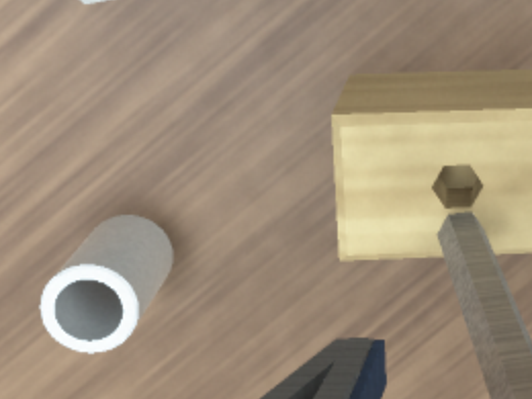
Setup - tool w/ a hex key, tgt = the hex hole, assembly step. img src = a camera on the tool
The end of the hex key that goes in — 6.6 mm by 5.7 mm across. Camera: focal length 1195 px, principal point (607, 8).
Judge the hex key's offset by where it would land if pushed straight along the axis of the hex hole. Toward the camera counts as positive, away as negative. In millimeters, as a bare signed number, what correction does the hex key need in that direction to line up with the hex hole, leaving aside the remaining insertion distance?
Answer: 6

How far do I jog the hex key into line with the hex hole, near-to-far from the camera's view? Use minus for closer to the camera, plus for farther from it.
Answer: -6 mm

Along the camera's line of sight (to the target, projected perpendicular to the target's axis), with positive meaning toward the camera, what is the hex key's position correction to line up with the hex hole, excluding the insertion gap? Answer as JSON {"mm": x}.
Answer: {"mm": 6}

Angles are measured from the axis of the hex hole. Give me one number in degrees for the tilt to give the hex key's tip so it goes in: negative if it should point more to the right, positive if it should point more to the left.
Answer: -10.0°

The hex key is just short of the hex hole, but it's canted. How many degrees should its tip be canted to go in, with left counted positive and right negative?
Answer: -10.0°

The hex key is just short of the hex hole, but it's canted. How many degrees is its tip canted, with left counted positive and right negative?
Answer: +10.0°

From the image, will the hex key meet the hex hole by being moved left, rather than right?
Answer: Yes
